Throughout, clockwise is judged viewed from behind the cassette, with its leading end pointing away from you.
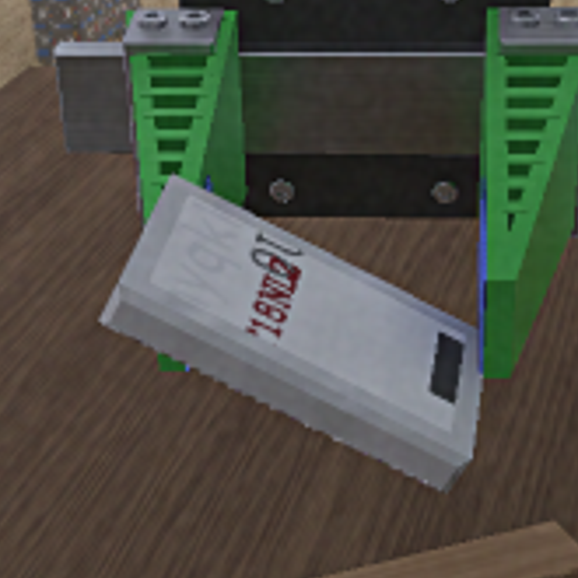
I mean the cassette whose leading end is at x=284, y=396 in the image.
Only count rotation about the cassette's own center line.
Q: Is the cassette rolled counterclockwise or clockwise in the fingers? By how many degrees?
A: counterclockwise, 28°
